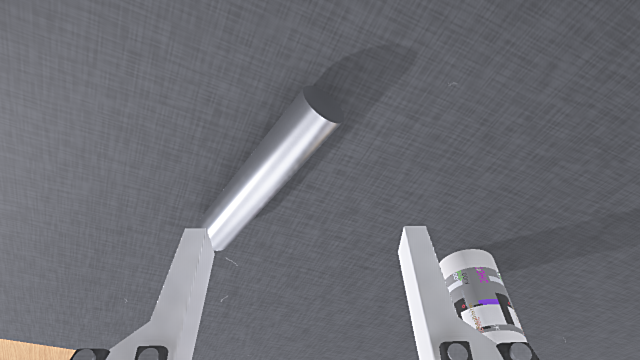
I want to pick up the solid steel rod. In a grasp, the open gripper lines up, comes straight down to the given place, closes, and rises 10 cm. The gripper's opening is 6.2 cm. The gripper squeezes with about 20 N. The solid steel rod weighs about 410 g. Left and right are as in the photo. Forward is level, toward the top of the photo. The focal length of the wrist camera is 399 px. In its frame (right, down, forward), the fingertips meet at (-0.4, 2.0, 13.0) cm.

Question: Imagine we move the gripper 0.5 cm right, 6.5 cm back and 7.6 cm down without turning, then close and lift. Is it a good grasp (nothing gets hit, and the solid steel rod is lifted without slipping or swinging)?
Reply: No
